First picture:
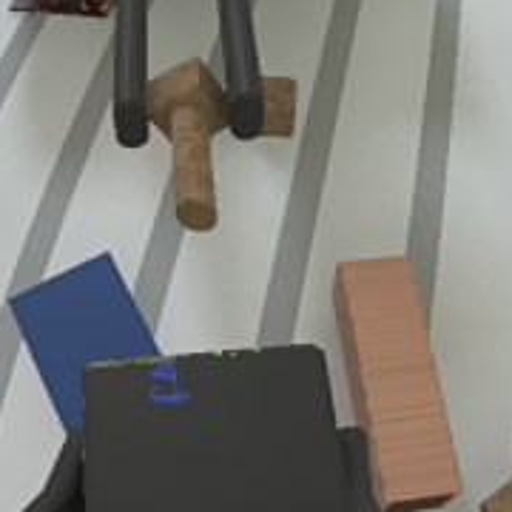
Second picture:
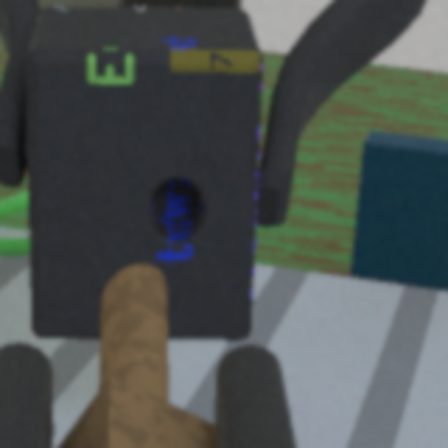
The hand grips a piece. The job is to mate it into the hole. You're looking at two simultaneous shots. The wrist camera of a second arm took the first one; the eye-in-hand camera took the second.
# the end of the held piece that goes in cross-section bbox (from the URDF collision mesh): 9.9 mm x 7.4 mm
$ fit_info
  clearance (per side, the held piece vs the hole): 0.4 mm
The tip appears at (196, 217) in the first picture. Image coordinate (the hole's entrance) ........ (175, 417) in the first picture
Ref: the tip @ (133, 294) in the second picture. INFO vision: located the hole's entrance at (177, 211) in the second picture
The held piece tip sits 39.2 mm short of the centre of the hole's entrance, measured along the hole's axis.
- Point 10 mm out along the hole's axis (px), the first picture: (172, 365)
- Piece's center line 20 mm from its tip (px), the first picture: (191, 150)
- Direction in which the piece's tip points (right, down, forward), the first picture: [0.16, 0.85, -0.50]
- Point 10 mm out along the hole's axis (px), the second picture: (179, 236)
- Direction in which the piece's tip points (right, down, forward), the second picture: [-0.02, -0.50, 0.87]
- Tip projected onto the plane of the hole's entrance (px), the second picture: (135, 185)
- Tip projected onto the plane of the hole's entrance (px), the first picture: (213, 404)
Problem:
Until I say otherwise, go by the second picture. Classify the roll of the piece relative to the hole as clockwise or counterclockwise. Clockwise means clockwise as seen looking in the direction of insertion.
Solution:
Clockwise
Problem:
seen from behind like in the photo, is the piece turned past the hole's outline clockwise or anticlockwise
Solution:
clockwise
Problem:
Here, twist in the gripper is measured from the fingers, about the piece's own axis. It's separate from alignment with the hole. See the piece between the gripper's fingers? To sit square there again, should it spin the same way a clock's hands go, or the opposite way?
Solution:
It should spin the opposite way to a clock's hands, by 31°.
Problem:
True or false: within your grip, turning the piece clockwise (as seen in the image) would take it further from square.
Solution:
True
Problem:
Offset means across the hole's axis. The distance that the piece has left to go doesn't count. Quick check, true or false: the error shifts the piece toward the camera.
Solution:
True
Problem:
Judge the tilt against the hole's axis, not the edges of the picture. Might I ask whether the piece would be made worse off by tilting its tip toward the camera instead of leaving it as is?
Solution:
Yes
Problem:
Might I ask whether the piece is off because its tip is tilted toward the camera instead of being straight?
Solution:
Yes
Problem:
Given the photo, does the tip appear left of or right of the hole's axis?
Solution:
Left
